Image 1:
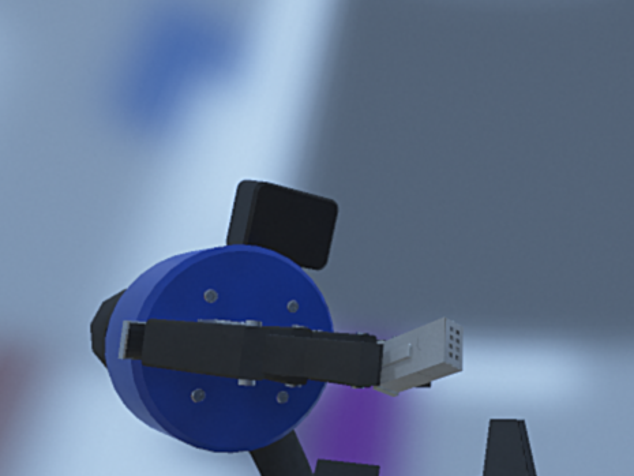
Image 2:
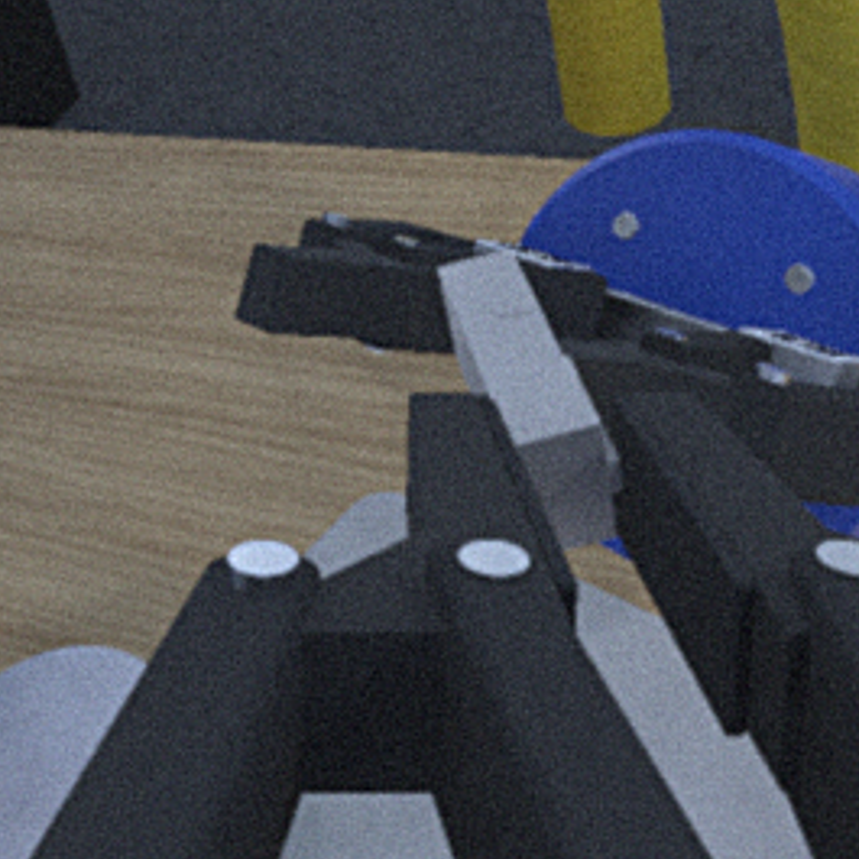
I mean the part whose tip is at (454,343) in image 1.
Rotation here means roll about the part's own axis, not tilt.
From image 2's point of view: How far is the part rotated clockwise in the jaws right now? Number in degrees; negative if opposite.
-14
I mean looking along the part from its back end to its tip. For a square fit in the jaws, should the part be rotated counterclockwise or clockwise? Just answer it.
clockwise
